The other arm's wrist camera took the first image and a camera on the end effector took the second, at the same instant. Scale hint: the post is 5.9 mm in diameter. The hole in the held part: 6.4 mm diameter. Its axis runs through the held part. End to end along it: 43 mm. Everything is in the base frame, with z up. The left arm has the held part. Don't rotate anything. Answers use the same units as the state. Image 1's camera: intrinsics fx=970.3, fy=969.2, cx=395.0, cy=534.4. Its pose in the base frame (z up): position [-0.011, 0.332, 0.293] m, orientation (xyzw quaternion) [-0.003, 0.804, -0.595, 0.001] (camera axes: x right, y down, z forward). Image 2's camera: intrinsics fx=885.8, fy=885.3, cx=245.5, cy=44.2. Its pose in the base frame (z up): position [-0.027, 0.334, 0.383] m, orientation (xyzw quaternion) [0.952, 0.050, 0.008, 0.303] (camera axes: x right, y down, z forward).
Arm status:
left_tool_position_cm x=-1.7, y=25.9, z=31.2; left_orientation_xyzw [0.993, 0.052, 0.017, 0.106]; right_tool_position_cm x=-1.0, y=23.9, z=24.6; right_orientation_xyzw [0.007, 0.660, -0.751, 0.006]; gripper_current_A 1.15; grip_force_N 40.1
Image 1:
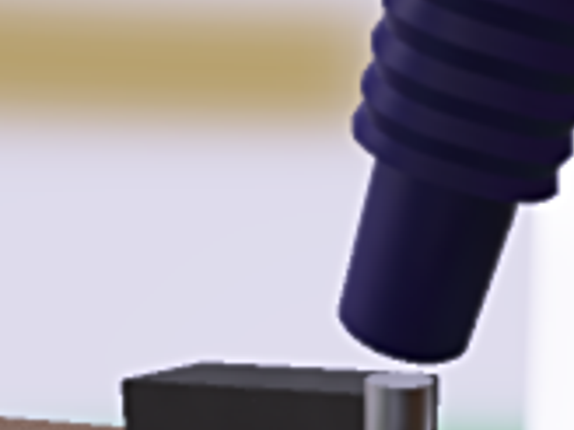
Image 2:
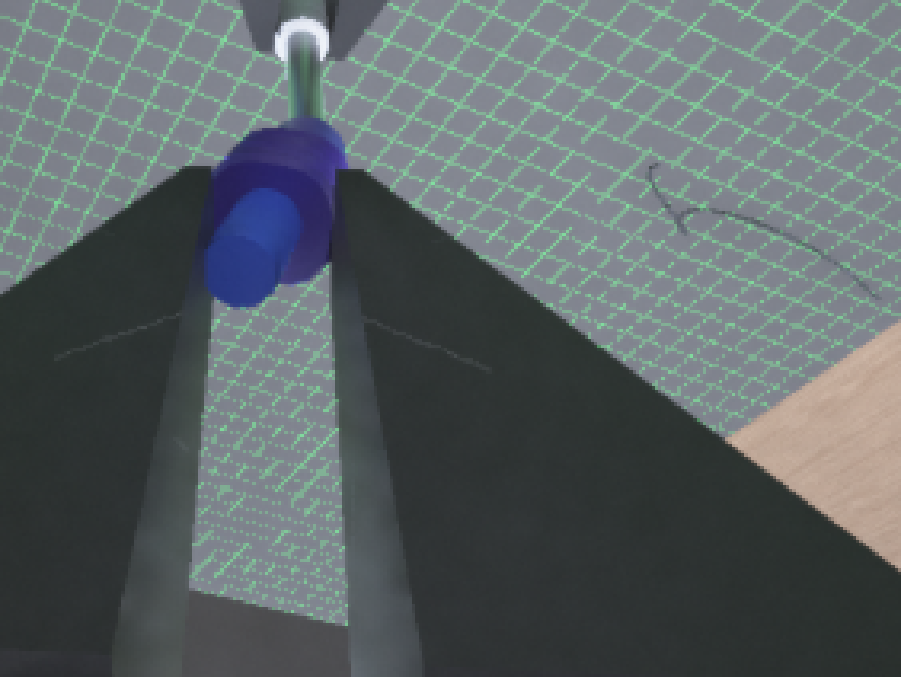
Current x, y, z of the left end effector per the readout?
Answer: x=-1.7, y=25.9, z=31.2
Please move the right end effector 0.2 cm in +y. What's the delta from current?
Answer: x=0.0, y=0.2, z=0.0
